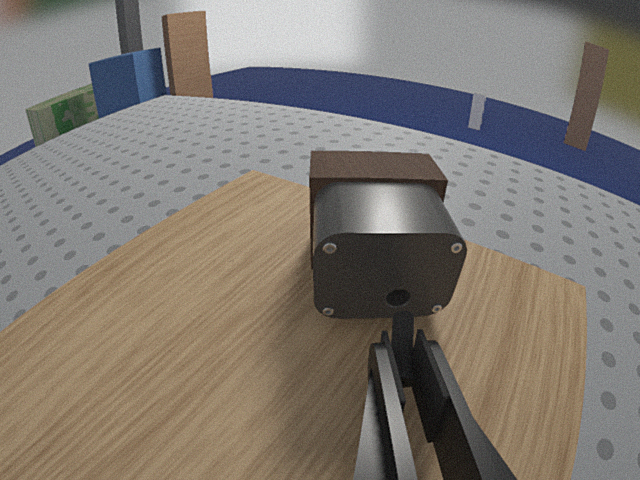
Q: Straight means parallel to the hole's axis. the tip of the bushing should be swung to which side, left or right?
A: left
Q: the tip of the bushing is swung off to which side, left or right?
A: right
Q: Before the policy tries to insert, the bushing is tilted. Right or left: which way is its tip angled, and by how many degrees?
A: Right, 13 degrees
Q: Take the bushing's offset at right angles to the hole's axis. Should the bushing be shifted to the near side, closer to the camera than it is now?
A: No
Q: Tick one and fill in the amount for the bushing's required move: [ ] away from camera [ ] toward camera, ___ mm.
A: Away from camera, 1.4 mm
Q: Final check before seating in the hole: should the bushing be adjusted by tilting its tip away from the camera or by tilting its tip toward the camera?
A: It should be adjusted by tilting its tip 7° away from the camera.
